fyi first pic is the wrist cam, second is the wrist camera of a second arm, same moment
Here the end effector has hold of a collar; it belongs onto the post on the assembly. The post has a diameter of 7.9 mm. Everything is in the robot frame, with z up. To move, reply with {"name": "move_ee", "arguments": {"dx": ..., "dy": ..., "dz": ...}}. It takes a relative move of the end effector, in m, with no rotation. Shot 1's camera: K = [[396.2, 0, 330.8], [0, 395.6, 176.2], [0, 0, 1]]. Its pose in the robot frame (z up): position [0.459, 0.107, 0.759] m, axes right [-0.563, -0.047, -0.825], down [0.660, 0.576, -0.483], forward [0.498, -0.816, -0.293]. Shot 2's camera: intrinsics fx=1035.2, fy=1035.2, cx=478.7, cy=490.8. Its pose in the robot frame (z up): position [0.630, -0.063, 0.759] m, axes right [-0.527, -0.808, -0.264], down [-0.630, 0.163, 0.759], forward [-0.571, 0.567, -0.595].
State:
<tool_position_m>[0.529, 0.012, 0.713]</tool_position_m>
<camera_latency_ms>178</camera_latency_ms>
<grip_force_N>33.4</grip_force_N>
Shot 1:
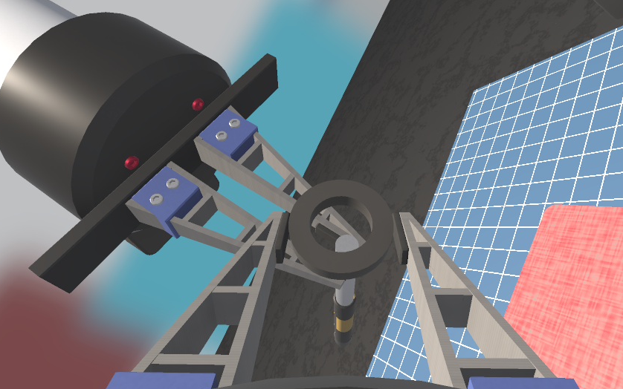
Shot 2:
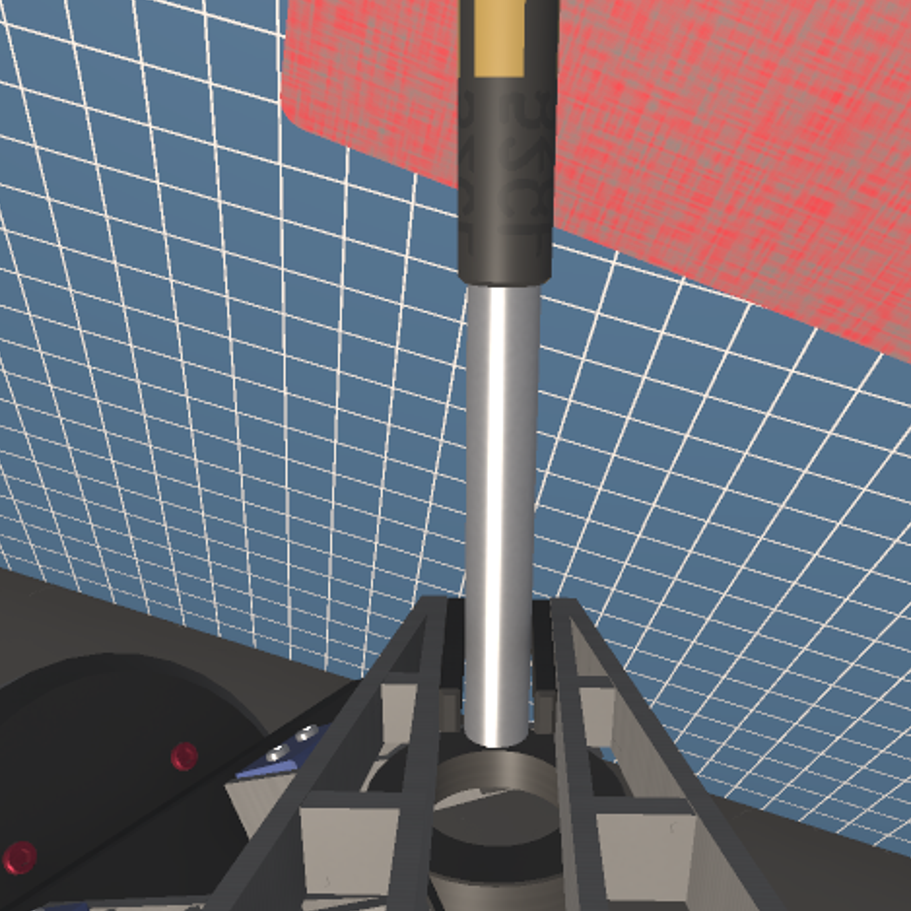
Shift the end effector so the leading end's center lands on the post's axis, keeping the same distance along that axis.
{"name": "move_ee", "arguments": {"dx": -0.001, "dy": 0.001, "dz": -0.002}}
